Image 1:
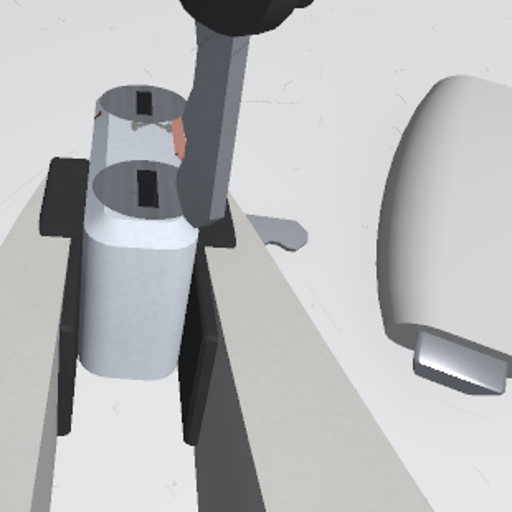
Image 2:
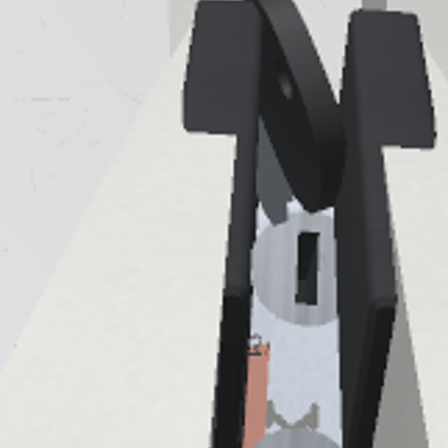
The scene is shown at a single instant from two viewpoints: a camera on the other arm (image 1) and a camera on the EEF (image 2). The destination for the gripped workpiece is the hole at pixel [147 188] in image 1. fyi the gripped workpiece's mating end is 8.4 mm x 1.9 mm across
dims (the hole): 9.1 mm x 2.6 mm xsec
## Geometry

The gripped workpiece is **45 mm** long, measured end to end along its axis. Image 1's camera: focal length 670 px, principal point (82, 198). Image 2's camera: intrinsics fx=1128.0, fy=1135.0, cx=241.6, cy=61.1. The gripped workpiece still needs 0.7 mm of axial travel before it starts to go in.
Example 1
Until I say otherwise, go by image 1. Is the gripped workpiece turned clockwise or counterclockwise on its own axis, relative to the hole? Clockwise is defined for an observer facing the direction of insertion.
Counterclockwise

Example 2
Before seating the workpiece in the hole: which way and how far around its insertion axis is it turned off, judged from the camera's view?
counterclockwise 24°

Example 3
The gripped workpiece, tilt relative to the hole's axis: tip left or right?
Right

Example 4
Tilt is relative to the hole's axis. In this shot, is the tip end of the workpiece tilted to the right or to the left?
It's tilted to the right.

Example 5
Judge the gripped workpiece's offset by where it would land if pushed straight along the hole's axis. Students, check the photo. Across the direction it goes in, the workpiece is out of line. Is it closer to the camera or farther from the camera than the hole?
Closer

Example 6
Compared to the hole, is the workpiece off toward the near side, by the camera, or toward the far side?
Toward the near side, 7.3 mm.

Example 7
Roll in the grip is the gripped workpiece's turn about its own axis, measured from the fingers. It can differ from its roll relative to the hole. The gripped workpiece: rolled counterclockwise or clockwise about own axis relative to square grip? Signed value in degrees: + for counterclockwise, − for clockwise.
24
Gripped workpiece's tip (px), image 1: (195, 221)
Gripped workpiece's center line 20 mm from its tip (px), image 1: (215, 59)
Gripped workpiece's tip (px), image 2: (267, 200)
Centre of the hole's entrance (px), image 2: (307, 267)
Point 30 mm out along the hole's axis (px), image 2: (330, 188)
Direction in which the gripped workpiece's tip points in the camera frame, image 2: [-0.05, 0.40, 0.92]
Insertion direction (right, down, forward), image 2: [-0.02, 0.42, 0.91]
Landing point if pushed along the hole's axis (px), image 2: (266, 202)
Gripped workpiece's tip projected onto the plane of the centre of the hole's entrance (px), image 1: (195, 226)

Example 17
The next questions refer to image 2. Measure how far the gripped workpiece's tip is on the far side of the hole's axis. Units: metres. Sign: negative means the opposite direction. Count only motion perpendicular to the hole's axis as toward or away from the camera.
0.0071

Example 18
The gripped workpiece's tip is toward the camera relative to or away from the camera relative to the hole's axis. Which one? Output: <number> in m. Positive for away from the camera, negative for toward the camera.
0.0071

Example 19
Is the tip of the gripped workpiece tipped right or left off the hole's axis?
Left

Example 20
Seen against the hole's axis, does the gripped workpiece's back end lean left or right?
Right
